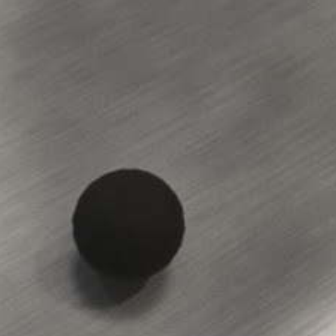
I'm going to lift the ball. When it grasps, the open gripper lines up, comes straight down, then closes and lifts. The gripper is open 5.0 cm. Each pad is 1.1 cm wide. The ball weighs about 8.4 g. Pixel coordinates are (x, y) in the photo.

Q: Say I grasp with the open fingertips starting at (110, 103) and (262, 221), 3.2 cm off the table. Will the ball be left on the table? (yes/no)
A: yes
